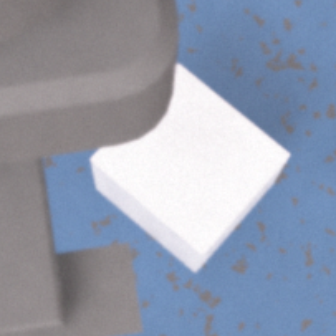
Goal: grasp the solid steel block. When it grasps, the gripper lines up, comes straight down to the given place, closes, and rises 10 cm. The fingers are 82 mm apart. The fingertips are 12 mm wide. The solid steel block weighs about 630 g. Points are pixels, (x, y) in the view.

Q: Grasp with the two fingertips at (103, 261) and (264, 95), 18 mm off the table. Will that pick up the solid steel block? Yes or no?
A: Yes
